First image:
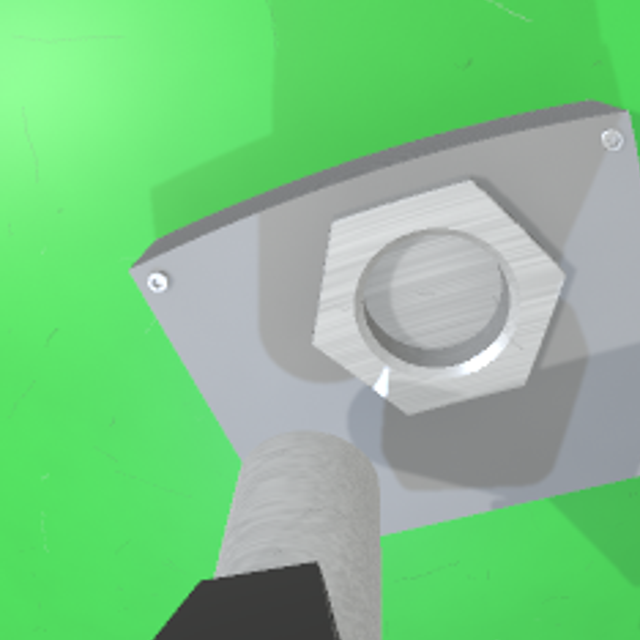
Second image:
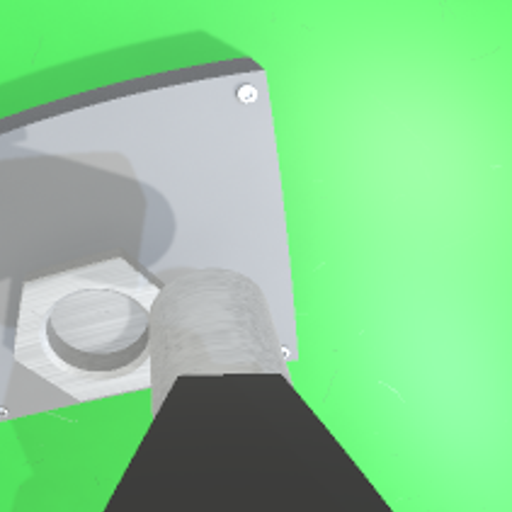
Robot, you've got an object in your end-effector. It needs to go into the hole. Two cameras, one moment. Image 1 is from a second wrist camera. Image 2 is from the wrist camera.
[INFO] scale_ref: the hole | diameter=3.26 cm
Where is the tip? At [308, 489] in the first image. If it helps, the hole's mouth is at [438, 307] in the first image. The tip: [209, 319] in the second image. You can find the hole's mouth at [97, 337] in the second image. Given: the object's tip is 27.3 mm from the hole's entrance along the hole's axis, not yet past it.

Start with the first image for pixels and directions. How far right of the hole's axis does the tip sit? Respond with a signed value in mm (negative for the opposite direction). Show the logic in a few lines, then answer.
Tip at [308, 489], hole at [438, 307]
Gap along the axis ≈ 27.3 mm
Pushed straight in, it lands at [316, 415]
Its miss has a component of 127.2 px left
Scale that way ≈ 4.4 px/mm
Offset = 127.2 / 4.4 = 28.9 mm
Final answer: -28.9
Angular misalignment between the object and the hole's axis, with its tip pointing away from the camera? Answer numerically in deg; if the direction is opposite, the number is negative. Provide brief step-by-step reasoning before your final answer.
Tip at [308, 489]
10 mm back along its center line: [304, 521]
If it were straight, that would be at [305, 522]
The difference has a component of 0.6 px toward the camera
At about 3.71 px/mm, that's 0.6 / 3.71 = 0.2 mm
Its tail end leans asin(0.2 / 10) = 1° that way, so its tip points away from the camera
Final answer: 1
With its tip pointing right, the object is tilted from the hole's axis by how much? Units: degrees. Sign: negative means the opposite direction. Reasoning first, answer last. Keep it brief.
Tip at [308, 489]
10 mm back along its center line: [304, 521]
If it were straight, that would be at [305, 522]
The difference has a component of 0.1 px left
At about 5.06 px/mm, that's 0.1 / 5.06 = 0.0 mm
Its tail end leans asin(0.0 / 10) = 0° that way
Final answer: 0
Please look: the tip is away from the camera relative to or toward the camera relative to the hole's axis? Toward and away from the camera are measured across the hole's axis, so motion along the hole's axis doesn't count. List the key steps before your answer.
The first image: tip at [308, 489], hole at [438, 307]
The second image: tip at [209, 319], hole at [97, 337]
Let g be the gap along the axis, d the offset away from the first image's camera, and s the offset to the right in the first image
s ≈ -28.9 mm
In the first image it looks 28.9 mm out along the axis: 0.42 g + 0.88 d + 0.23 s = 28.9
In the second image it looks -6.5 mm out along the axis: 0.62 g - 0.78 d + 0.06 s = -6.5
Solving: g = 26.9 mm, d = 27.5 mm
Final answer: away
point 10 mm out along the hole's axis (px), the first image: [443, 327]
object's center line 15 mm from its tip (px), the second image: [216, 359]
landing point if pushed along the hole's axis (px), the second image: [199, 262]
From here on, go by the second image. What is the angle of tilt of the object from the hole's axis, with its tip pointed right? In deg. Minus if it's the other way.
0
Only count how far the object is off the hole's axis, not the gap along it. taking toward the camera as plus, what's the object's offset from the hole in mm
+25.7 mm
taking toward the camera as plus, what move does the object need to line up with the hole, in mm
-25.7 mm
